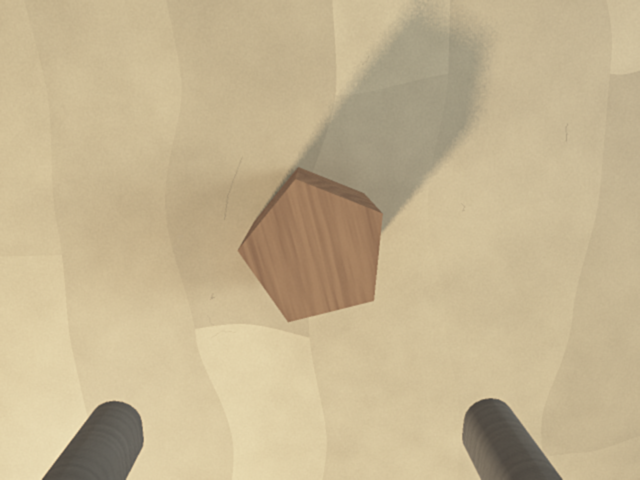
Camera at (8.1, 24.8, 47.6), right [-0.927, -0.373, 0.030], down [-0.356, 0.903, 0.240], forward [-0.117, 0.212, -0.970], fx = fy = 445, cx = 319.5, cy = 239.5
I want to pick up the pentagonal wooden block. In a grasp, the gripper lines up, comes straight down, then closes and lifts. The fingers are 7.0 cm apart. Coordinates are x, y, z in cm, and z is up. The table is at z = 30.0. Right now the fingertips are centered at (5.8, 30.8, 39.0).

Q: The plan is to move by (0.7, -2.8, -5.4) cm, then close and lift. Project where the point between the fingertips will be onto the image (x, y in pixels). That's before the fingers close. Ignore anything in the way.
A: (317, 242)

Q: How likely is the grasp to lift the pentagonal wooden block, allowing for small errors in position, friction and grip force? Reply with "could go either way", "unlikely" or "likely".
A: likely
